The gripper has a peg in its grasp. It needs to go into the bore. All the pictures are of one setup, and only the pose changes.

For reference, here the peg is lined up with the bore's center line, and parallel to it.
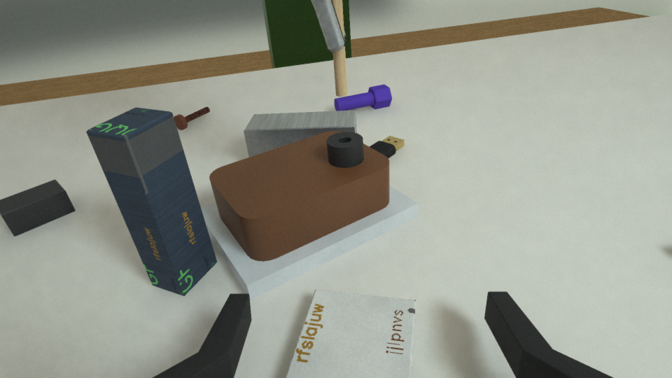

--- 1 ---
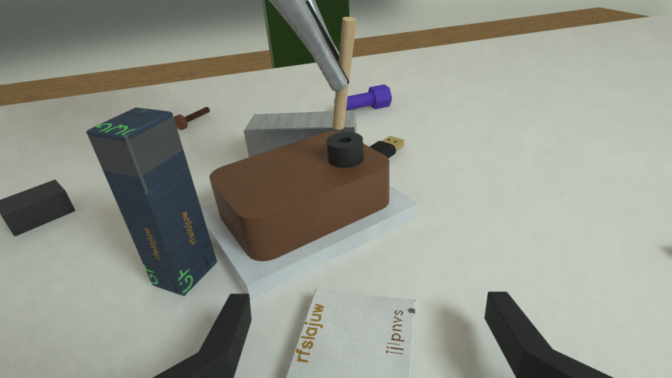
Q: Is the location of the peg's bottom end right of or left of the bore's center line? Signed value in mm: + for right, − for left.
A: -2.6
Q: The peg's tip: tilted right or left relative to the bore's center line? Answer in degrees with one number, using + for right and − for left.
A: -9
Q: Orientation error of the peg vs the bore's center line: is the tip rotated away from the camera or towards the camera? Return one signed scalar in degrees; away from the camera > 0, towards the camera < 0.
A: 8
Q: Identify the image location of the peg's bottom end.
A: (338, 126)
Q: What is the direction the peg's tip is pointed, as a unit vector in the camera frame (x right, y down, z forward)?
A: [-0.09, 0.77, 0.64]

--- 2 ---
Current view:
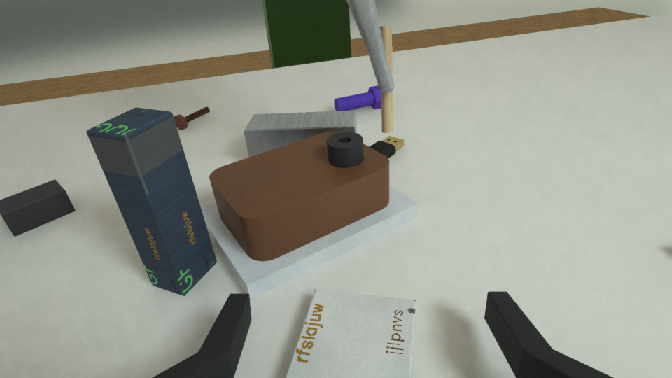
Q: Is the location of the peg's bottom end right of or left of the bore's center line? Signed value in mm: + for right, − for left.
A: 20.5
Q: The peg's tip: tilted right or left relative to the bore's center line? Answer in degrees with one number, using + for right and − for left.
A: 0
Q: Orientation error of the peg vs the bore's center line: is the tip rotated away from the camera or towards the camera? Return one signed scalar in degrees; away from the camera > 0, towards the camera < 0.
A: -14
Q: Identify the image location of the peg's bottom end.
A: (387, 131)
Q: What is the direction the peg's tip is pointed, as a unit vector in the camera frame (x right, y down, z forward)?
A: [0.05, 0.95, 0.31]

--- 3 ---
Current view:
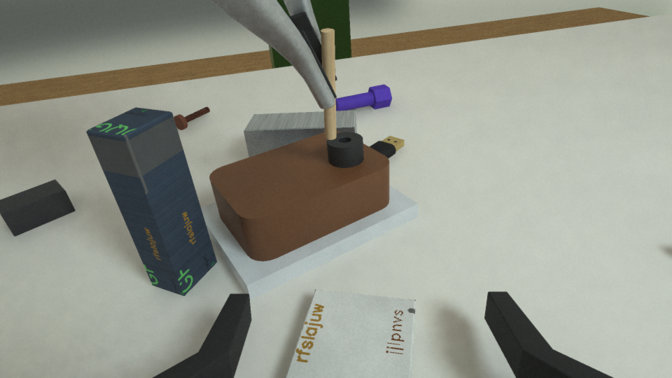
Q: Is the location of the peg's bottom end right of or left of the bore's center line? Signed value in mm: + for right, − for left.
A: -6.5
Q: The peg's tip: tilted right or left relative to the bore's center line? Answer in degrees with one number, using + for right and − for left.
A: -3
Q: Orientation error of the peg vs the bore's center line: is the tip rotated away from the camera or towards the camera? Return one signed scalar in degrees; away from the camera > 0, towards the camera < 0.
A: 5
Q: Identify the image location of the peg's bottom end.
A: (330, 136)
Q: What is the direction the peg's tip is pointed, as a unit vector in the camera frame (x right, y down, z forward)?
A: [0.01, 0.79, 0.61]

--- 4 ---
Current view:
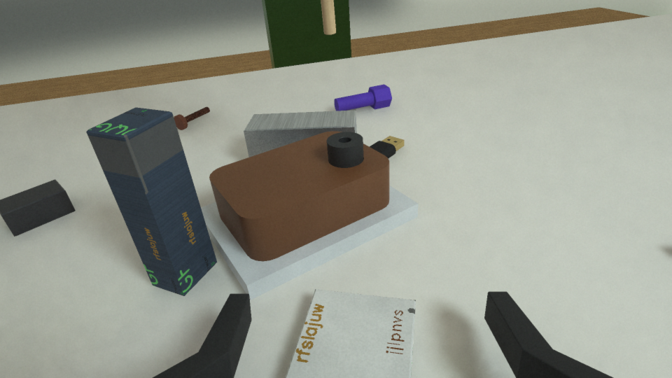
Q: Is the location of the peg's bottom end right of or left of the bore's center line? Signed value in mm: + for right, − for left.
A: -3.2
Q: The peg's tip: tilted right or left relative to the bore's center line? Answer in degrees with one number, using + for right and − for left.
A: 1
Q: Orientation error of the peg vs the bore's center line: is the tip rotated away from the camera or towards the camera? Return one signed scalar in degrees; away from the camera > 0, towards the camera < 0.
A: 6
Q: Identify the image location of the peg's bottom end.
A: (330, 32)
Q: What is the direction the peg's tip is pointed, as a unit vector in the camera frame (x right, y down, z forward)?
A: [0.08, 0.79, 0.61]

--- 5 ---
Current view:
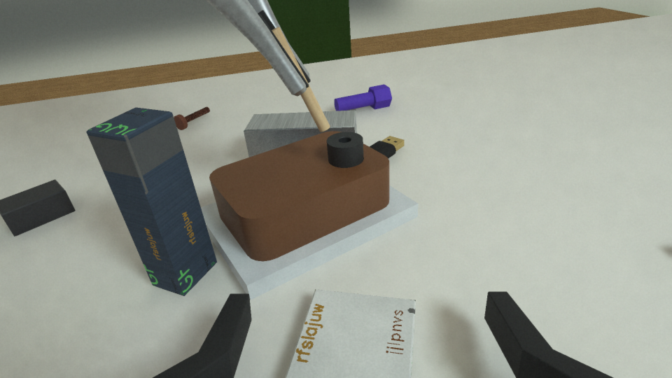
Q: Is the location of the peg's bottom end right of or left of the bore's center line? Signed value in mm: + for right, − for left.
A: -8.8
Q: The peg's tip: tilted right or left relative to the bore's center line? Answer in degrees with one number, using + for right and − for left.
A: 21
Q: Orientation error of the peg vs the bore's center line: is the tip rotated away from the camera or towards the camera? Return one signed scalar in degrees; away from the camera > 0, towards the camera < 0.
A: -2
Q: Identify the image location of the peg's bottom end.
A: (324, 128)
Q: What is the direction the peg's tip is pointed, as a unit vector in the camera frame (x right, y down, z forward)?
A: [0.42, 0.77, 0.47]

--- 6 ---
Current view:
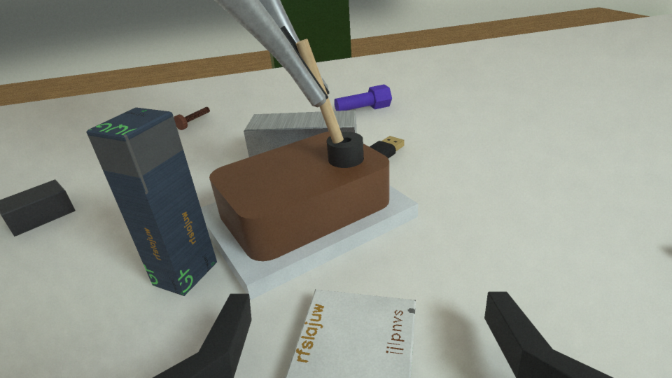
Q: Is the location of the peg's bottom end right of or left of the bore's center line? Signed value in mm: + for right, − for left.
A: -3.1
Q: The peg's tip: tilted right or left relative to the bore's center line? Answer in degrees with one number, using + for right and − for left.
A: 15
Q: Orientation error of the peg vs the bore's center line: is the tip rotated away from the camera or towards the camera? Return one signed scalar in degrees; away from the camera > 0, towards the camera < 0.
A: -3
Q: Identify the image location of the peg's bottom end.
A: (338, 140)
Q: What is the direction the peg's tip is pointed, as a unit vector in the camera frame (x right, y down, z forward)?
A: [0.32, 0.83, 0.46]
